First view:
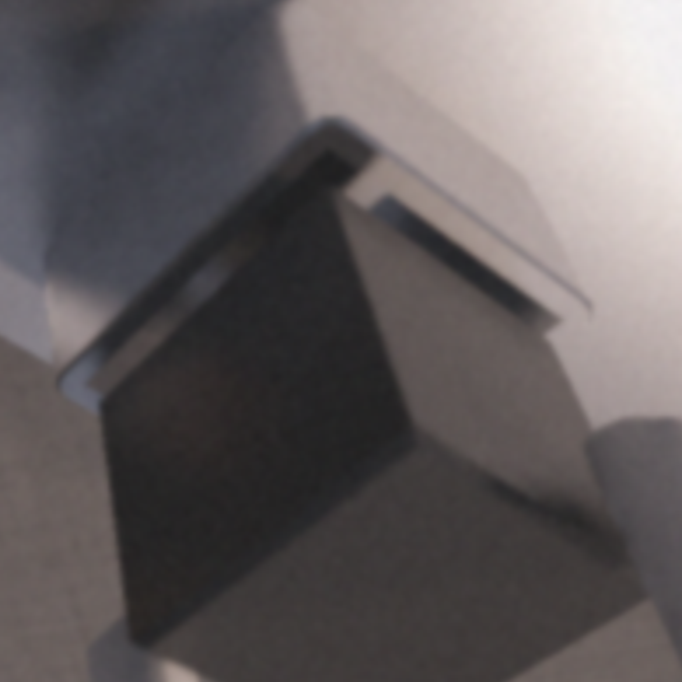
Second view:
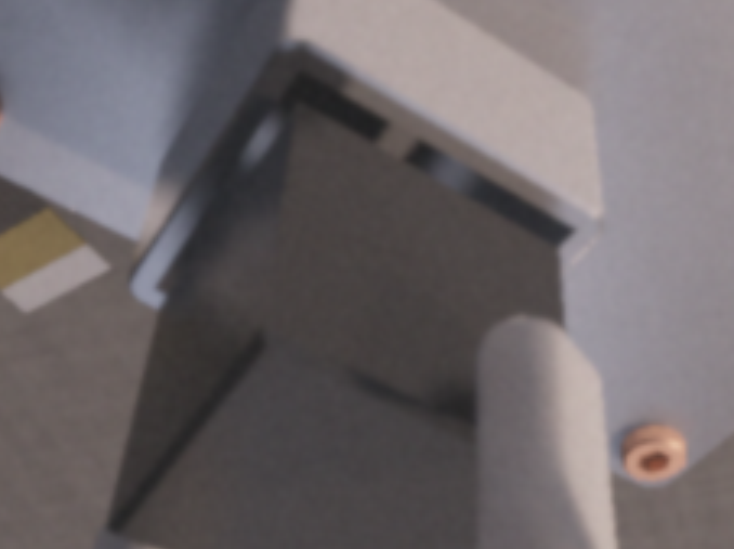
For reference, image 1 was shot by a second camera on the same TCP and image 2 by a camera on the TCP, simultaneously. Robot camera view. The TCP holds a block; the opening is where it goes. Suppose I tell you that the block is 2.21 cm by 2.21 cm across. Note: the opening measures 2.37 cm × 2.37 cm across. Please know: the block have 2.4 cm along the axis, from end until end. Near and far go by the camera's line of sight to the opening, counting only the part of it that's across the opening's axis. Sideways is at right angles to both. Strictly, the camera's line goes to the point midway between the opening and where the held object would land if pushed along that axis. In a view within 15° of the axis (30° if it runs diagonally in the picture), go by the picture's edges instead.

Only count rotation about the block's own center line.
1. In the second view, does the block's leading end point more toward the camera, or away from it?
Away
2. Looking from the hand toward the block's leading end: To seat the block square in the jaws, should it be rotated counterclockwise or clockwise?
Clockwise
